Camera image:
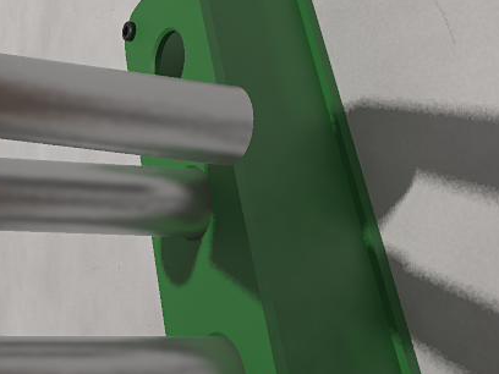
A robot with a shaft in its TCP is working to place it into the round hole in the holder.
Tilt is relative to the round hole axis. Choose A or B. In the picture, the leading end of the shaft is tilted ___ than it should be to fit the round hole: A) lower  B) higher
A
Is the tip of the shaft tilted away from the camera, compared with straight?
No
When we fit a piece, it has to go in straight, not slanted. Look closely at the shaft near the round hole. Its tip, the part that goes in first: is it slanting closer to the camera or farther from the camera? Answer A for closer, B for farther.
A
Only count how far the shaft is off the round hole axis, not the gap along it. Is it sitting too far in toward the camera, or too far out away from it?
Too far in toward the camera
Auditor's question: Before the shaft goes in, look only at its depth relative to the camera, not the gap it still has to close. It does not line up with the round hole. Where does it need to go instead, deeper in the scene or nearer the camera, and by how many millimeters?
Deeper in the scene, 39.3 mm
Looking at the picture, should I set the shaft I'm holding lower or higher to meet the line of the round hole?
higher
